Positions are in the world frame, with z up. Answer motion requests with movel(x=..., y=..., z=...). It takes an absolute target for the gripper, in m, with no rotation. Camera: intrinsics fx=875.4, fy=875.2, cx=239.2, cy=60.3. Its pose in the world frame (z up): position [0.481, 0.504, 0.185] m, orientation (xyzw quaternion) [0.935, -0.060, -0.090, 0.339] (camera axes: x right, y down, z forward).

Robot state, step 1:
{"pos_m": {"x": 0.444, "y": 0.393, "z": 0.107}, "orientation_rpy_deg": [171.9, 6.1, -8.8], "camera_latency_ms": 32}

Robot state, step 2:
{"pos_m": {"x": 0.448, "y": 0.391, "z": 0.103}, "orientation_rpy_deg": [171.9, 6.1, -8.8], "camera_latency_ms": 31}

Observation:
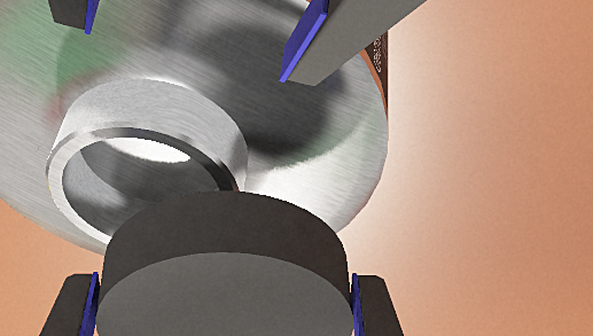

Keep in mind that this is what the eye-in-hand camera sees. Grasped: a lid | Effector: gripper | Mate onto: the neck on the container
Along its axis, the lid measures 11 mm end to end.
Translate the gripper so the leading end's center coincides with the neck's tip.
movel(x=0.434, y=0.400, z=0.095)
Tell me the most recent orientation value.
[171.9, 6.1, -8.8]
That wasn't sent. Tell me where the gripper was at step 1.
{"x": 0.444, "y": 0.393, "z": 0.107}
